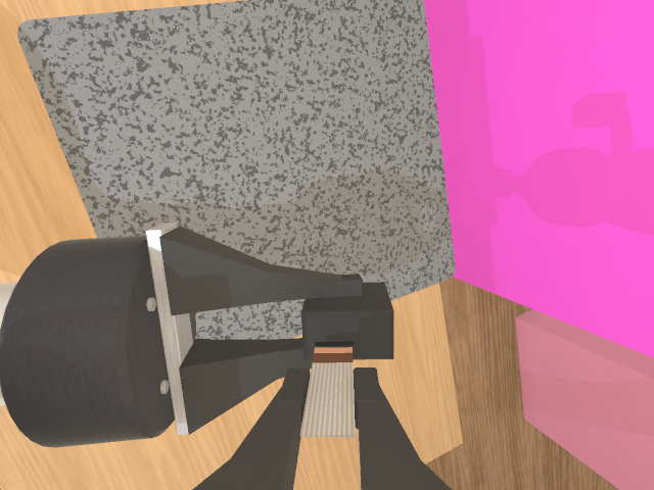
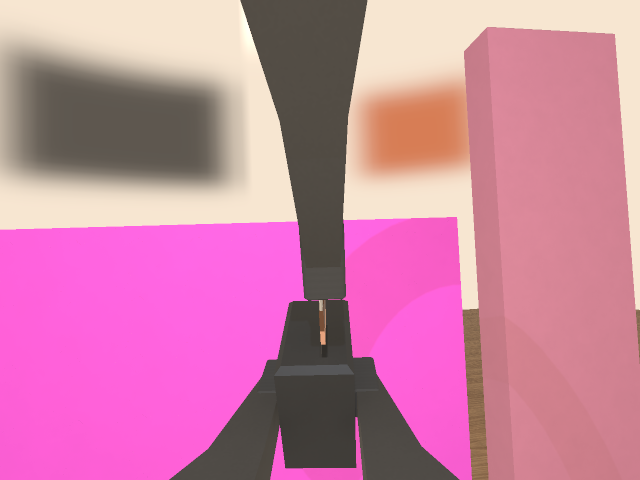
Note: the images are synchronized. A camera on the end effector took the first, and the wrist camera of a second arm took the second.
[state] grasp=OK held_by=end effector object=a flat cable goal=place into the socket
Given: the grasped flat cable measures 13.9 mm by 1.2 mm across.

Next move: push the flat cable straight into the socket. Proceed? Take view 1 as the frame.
Yes. It's lined up and straight, so guide it straight in.
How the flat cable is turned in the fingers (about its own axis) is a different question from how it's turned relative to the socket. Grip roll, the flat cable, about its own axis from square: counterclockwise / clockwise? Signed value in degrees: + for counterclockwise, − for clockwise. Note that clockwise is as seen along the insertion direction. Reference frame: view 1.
0
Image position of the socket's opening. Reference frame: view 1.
(333, 344)
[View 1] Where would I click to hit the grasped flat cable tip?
(333, 348)
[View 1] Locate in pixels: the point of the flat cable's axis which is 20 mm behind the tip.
(331, 380)
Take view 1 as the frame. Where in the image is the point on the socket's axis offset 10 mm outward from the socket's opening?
(333, 358)
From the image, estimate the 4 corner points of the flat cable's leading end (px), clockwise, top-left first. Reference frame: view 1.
(314, 347), (352, 347), (352, 350), (314, 350)
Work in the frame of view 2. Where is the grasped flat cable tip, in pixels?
(323, 328)
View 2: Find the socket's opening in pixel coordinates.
(324, 339)
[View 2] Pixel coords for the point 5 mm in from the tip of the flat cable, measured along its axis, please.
(322, 312)
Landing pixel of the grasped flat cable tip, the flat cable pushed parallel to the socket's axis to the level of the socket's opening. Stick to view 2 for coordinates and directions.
(324, 339)
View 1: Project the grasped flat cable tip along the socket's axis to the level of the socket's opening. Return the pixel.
(333, 344)
